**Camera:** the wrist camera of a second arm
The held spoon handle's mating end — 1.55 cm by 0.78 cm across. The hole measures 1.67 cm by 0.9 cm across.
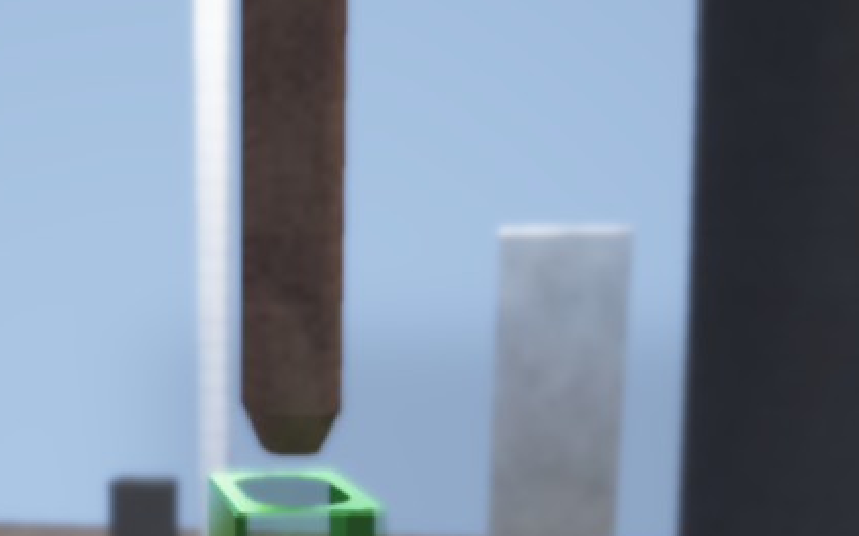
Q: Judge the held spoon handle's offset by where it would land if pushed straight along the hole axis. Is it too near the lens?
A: No
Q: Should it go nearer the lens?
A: Yes
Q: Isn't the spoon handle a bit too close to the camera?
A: No
